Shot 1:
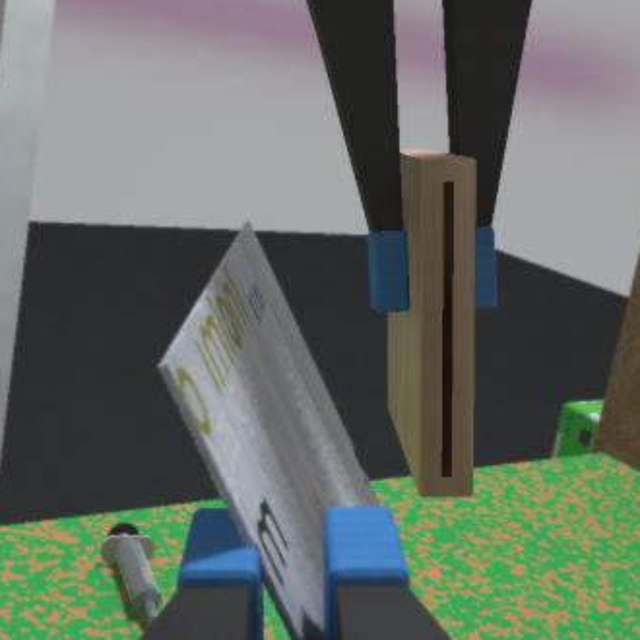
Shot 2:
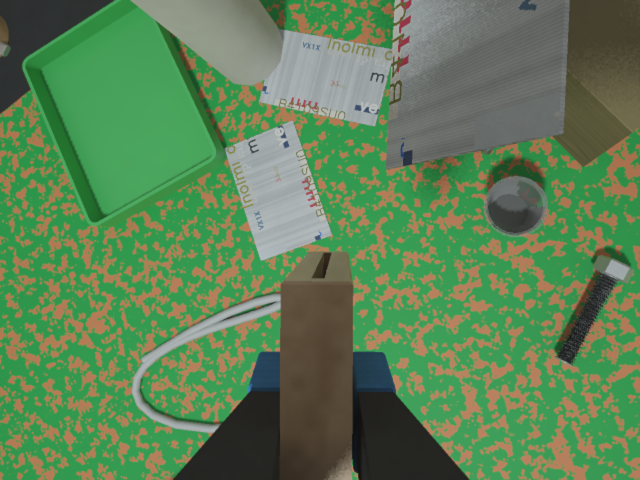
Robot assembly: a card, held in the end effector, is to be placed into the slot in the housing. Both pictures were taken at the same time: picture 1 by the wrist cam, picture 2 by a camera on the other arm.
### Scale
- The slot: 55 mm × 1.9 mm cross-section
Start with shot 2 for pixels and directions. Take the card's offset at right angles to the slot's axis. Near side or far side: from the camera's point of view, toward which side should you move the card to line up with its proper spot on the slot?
Near side

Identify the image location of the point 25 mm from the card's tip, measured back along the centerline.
(461, 26)

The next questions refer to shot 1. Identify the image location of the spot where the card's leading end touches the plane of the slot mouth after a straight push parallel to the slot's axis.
(312, 345)

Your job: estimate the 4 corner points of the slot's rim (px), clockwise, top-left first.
(443, 184), (454, 184), (451, 474), (441, 474)

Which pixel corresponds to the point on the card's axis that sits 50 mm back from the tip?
(304, 482)

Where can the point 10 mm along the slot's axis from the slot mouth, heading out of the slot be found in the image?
(455, 342)

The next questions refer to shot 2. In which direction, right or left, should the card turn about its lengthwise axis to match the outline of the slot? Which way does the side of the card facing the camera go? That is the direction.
left

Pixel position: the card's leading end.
(454, 155)

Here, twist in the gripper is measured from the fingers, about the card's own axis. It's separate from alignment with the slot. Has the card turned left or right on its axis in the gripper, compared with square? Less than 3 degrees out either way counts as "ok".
right

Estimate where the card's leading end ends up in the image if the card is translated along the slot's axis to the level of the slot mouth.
(453, 262)

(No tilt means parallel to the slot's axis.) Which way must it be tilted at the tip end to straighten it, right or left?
right

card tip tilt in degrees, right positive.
-3

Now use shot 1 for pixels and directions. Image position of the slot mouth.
(447, 332)

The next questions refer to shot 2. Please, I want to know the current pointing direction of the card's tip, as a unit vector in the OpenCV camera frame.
[-0.06, 1.00, -0.02]

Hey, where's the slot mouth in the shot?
(324, 262)

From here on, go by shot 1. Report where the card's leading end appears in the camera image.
(315, 369)

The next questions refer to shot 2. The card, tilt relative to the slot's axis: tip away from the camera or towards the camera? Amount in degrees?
towards, 3 degrees
